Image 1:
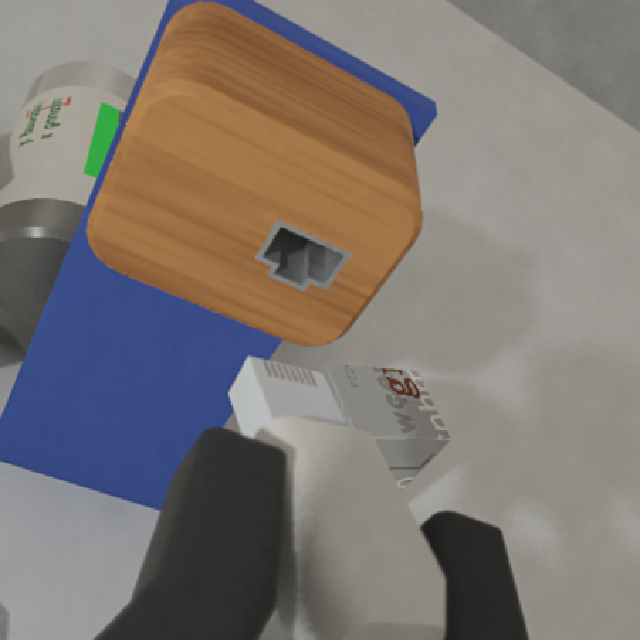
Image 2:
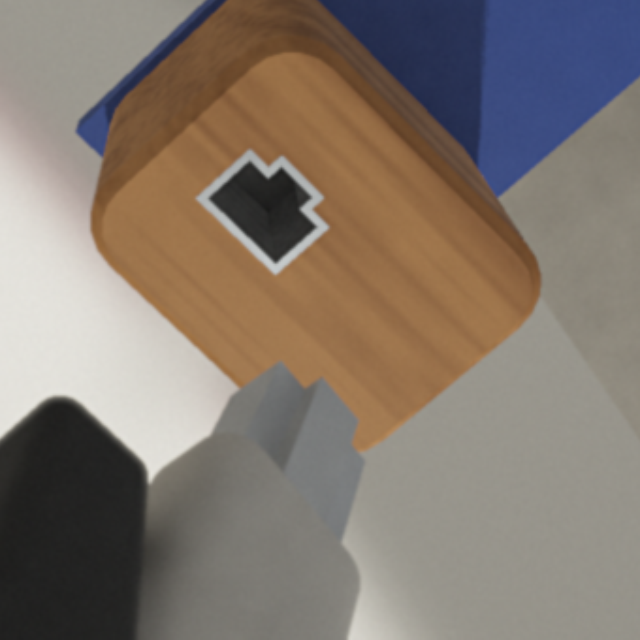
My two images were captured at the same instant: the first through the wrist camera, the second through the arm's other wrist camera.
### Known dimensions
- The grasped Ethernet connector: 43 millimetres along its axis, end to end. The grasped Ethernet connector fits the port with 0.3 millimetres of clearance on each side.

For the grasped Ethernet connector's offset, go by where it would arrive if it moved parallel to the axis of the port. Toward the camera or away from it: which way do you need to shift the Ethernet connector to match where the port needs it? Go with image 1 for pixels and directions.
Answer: Away
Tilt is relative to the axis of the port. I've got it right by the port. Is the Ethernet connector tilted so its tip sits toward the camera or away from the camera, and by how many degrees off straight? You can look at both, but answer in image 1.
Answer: Tip away from the camera, 6°
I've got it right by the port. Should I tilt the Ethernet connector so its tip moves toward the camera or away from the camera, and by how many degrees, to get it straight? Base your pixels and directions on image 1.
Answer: Tip toward the camera, 6°
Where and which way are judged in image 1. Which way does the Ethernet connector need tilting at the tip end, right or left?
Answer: Right
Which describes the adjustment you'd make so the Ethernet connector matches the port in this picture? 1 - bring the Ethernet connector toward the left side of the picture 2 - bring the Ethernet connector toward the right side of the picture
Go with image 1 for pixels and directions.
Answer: 2
